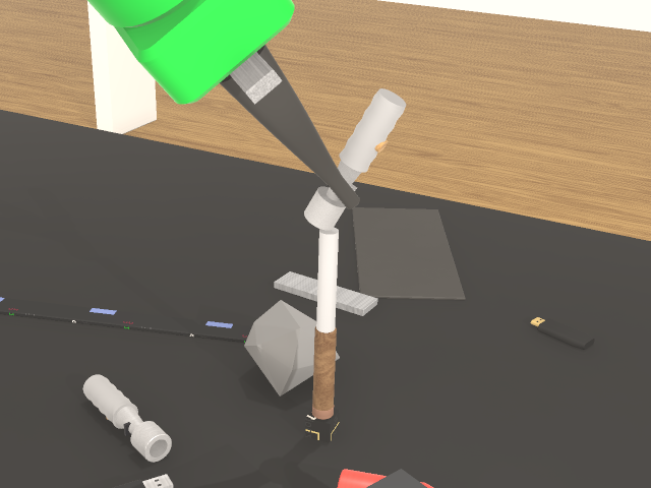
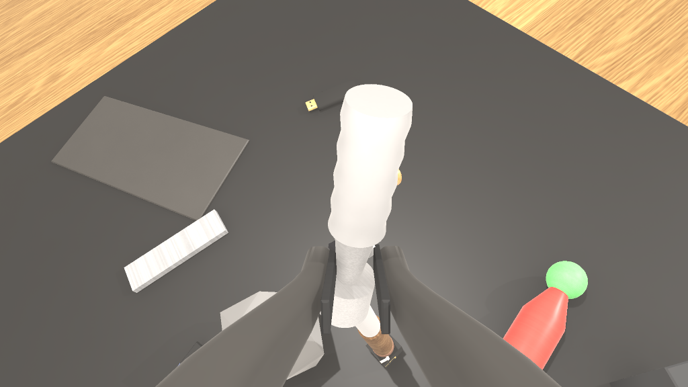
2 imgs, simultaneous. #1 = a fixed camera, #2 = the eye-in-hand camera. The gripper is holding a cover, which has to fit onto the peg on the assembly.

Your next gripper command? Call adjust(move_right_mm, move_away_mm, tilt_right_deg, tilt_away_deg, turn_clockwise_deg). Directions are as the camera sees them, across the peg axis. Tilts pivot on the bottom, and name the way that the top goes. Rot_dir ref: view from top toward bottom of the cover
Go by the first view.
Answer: adjust(4.9, 2.7, -26, 6, 0)
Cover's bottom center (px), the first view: (318, 220)
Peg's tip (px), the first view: (329, 230)
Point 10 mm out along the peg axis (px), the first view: (329, 210)
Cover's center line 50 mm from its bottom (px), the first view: (373, 129)
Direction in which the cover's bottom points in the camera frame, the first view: [-0.47, 0.76, 0.46]
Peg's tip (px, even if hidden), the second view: (346, 292)
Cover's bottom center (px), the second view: (343, 305)
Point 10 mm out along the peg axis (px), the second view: (339, 282)
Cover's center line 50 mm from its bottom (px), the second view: (367, 167)
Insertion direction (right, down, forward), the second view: [0.19, 0.47, 0.86]
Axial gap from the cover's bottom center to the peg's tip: 6 mm
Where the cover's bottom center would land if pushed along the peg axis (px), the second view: (347, 310)
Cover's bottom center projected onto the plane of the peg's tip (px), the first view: (318, 232)
